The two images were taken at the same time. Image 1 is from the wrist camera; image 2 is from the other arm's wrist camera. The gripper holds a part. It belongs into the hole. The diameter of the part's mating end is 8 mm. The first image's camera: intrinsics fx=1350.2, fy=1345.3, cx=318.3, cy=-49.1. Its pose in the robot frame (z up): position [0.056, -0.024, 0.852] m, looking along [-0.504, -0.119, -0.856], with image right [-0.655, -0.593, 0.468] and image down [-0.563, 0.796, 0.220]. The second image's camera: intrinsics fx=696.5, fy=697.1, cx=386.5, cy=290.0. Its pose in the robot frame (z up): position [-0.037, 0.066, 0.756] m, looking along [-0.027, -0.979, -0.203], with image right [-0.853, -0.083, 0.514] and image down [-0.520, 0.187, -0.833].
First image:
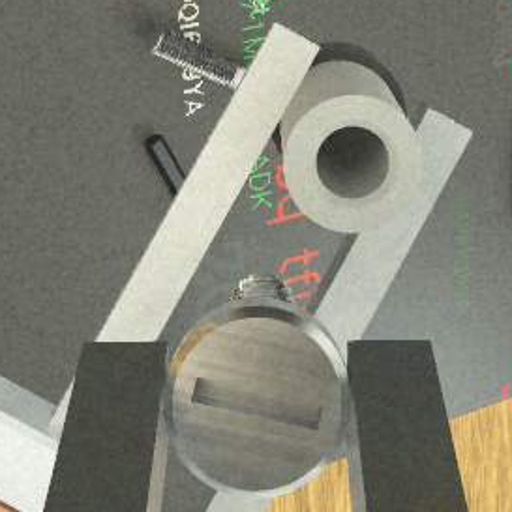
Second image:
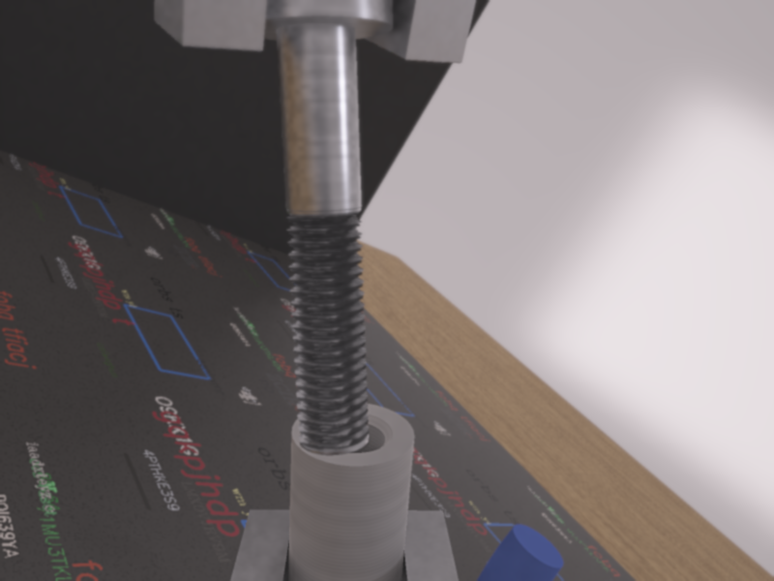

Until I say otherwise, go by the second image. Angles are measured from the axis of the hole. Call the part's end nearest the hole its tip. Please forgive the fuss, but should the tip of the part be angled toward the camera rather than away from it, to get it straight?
No
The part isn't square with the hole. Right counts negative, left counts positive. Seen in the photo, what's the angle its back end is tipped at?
5°
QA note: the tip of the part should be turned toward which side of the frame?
Left
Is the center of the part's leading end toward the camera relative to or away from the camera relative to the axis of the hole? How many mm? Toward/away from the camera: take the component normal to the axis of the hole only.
18.3 mm toward
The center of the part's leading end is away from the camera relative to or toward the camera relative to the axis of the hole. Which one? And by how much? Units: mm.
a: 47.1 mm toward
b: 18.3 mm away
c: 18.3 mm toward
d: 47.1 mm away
c
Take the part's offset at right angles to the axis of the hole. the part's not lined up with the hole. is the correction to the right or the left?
to the right
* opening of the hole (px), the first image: [353, 164]
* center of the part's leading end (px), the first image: [262, 306]
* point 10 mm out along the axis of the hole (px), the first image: [359, 182]
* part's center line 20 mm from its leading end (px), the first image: [260, 338]
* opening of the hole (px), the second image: [353, 431]
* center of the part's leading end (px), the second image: [334, 441]
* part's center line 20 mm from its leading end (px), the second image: [326, 264]
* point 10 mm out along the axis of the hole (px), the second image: [357, 367]
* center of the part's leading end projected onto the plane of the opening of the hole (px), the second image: [331, 512]
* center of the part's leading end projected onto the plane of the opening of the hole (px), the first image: [262, 282]
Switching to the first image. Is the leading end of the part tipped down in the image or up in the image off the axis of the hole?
down
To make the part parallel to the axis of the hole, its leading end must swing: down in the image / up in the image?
up
